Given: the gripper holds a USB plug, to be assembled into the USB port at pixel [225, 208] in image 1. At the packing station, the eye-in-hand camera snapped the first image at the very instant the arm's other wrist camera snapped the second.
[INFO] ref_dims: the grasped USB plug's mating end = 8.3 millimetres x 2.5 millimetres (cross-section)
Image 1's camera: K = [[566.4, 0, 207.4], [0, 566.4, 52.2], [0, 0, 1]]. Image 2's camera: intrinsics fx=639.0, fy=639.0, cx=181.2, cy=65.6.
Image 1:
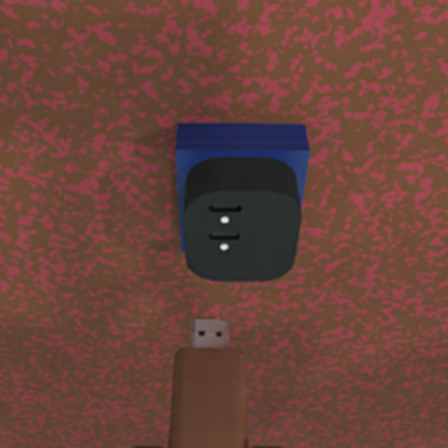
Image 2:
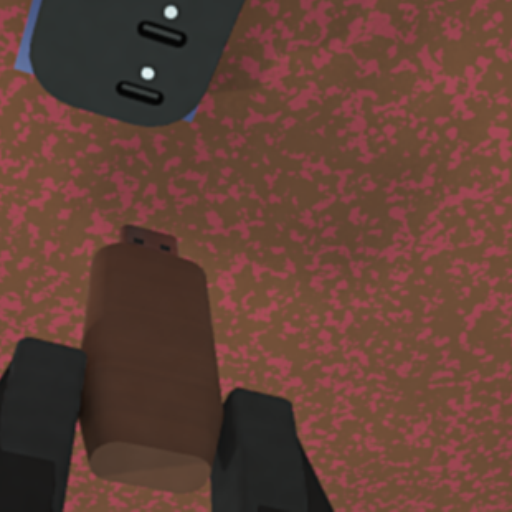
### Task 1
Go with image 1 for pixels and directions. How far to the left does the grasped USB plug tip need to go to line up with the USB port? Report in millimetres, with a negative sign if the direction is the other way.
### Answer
-3.7

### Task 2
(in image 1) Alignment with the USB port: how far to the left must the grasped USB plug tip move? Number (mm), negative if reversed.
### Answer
-3.7

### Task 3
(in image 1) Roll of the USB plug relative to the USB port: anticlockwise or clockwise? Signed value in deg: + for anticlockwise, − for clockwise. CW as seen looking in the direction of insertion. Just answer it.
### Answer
0.0

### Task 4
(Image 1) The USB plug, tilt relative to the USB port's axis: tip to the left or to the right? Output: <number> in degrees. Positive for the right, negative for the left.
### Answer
1.0

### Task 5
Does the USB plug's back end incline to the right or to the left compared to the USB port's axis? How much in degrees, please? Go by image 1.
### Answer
left, 1.0°

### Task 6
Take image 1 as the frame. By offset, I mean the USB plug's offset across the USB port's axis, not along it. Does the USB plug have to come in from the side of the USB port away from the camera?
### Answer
No

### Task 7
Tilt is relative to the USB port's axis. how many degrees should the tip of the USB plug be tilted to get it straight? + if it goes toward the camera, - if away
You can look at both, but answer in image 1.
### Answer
-3.7°

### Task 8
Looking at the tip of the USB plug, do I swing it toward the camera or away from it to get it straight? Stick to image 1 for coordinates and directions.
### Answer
Away

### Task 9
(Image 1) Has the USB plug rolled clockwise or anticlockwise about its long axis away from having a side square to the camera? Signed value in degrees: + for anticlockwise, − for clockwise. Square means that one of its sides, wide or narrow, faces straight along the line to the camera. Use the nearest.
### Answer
0.4
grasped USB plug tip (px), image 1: [210, 320]
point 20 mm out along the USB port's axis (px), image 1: [226, 276]
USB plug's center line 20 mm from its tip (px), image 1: [208, 426]
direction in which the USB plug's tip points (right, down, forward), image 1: [0.02, -0.64, 0.77]
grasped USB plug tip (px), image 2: [148, 236]
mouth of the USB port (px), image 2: [140, 93]
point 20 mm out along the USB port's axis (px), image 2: [134, 156]
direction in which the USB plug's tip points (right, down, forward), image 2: [-0.05, -0.38, 0.92]
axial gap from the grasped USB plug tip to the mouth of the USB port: 32.6 mm
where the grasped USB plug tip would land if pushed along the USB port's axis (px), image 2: [154, 114]
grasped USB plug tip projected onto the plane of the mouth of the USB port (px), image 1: [211, 200]
